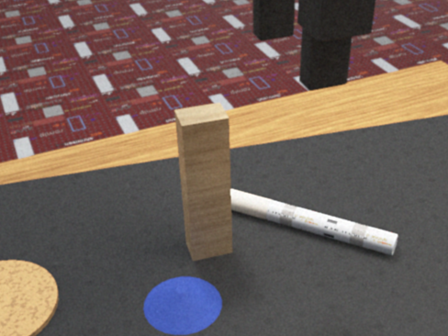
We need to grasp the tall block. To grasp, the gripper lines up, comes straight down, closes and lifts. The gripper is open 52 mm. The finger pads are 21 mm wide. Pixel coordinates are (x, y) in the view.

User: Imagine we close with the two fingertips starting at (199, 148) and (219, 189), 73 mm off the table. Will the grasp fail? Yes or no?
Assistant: No
